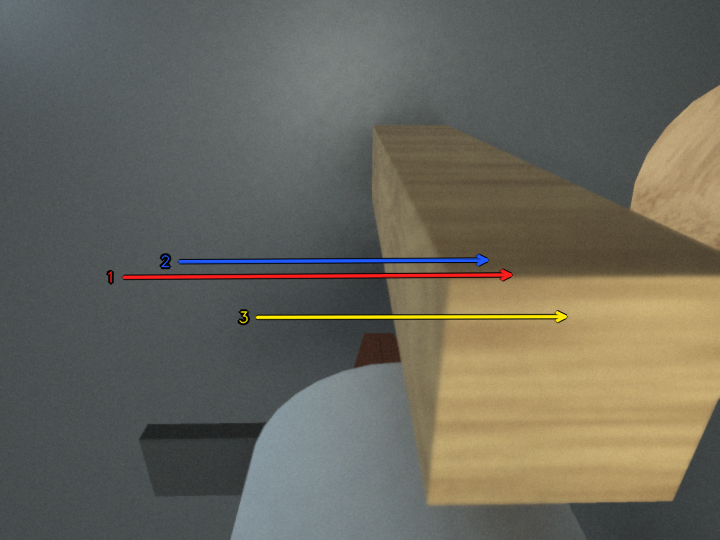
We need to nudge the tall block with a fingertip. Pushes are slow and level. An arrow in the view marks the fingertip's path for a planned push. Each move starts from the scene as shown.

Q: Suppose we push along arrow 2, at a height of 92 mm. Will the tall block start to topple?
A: Yes

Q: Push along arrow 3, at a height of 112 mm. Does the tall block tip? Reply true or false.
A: true

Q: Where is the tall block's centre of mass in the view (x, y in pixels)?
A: [442, 212]
